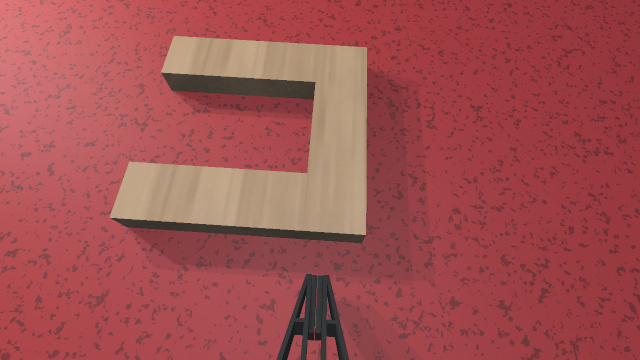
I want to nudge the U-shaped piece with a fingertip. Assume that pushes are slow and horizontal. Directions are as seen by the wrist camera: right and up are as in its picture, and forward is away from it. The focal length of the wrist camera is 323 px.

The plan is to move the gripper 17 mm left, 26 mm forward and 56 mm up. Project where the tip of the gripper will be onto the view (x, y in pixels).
(281, 146)

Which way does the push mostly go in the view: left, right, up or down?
up

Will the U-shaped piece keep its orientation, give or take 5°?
Yes.

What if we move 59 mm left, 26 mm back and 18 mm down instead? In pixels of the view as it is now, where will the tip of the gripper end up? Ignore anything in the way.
(131, 358)
